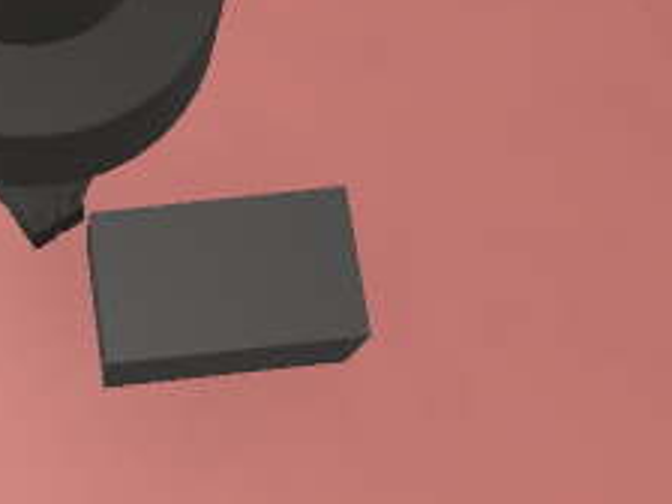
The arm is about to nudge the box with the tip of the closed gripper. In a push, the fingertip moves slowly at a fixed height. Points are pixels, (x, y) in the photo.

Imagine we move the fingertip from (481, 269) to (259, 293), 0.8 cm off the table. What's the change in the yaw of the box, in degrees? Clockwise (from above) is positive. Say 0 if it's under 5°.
0
